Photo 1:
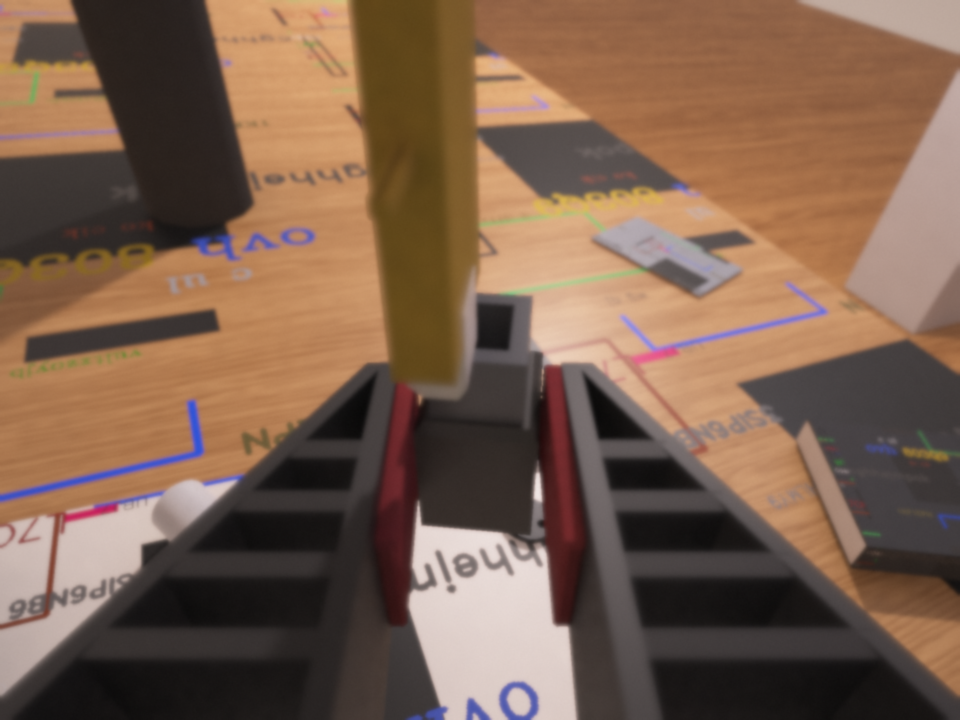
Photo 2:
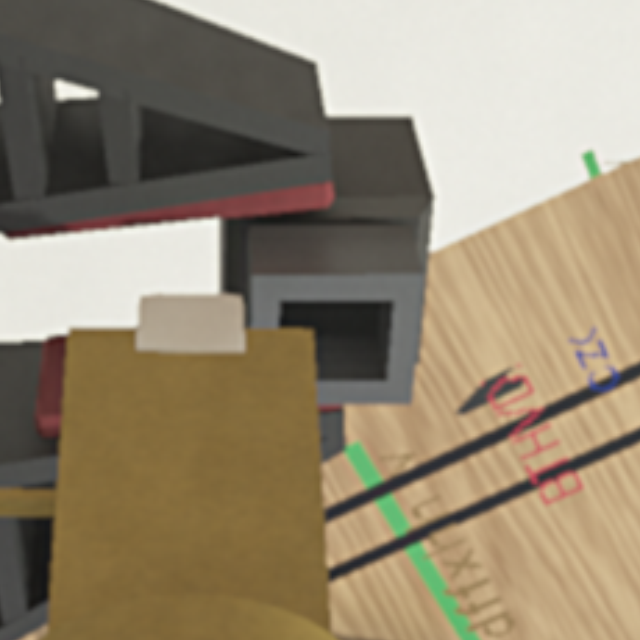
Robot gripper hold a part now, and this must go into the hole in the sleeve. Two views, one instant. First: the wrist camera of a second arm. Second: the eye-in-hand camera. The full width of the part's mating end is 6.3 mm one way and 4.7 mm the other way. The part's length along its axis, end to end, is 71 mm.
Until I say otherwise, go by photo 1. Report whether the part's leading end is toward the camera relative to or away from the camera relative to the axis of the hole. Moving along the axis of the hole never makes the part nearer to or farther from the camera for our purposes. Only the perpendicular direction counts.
toward
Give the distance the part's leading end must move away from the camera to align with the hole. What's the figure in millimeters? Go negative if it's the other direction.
9
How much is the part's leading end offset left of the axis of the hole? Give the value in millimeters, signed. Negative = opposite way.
4
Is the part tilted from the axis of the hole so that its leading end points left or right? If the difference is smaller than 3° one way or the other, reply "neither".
neither
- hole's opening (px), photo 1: (482, 325)
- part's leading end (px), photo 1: (444, 381)
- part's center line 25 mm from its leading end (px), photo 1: (425, 69)
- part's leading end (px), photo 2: (190, 314)
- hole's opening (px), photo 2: (334, 341)
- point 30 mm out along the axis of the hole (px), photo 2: (374, 609)
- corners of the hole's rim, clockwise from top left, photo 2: (279, 301), (393, 300), (387, 380), (276, 381)
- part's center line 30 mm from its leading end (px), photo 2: (189, 578)
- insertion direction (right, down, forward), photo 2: [0.00, -0.64, 0.76]
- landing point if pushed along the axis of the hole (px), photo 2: (190, 308)
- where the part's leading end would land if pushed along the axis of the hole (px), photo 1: (444, 389)
